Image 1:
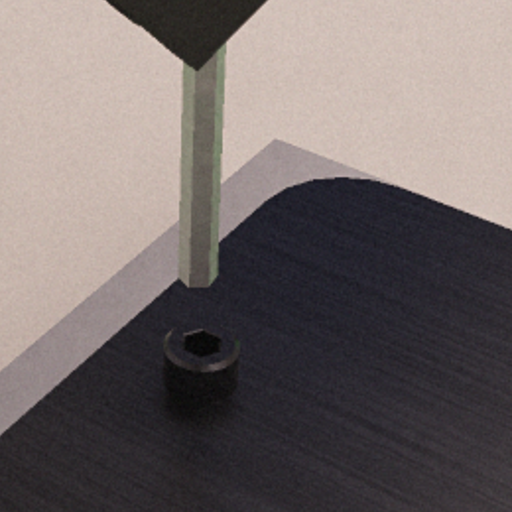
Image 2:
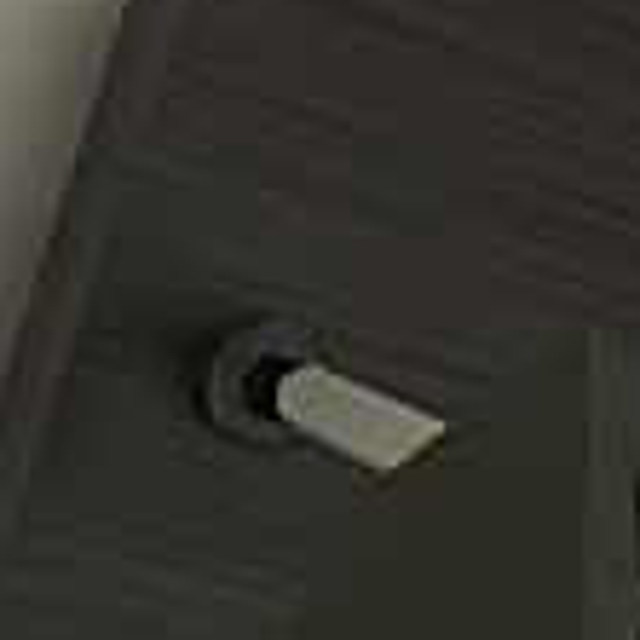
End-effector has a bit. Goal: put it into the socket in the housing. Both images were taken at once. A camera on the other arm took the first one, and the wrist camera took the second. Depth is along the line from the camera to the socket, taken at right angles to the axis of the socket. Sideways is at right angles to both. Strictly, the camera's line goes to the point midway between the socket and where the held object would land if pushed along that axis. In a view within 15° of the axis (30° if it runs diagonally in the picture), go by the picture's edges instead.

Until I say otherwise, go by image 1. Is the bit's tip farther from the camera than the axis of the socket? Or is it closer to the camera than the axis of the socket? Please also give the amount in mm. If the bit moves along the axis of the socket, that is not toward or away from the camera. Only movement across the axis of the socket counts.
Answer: 0.8 mm farther

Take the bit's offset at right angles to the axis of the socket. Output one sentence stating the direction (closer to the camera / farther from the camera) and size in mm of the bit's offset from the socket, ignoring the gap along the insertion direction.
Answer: The bit is 0.8 mm farther from the camera.

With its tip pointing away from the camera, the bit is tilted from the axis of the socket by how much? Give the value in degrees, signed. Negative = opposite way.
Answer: 0

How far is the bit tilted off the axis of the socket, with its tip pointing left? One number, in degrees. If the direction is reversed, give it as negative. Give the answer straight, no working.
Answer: 0

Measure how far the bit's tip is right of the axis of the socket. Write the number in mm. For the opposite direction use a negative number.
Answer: -0.6

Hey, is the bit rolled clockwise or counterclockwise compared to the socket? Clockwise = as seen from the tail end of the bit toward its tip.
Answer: clockwise

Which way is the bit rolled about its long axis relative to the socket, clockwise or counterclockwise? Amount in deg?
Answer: 21° clockwise
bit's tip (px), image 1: (197, 278)
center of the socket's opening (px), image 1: (201, 342)
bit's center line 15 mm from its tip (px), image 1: (202, 130)
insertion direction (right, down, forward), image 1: [0.05, 0.81, 0.59]
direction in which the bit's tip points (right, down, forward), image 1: [0.06, 0.80, 0.59]
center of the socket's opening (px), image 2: (274, 389)
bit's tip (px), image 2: (305, 397)
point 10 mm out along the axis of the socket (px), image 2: (346, 422)
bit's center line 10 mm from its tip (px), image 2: (381, 433)
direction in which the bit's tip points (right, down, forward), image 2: [-0.40, -0.18, 0.90]
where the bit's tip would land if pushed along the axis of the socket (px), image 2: (260, 376)
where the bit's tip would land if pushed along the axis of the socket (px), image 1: (195, 336)
